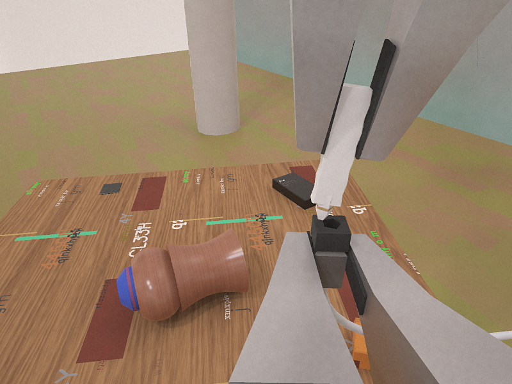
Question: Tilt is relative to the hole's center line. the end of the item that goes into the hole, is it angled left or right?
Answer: left
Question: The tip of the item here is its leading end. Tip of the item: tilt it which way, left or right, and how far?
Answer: 6.0° to the right
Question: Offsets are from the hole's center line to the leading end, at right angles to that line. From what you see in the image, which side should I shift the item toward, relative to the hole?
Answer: The right
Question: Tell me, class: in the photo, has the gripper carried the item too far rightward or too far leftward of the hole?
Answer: It has carried it too far leftward.
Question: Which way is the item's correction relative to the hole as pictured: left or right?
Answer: Right
